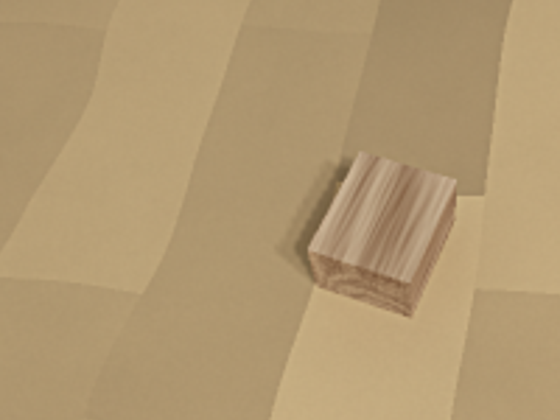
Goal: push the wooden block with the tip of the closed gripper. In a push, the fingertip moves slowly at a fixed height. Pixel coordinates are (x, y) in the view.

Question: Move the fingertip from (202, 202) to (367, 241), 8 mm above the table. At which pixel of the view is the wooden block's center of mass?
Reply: (385, 233)

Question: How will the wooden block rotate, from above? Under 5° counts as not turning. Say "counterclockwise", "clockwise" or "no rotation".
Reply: counterclockwise
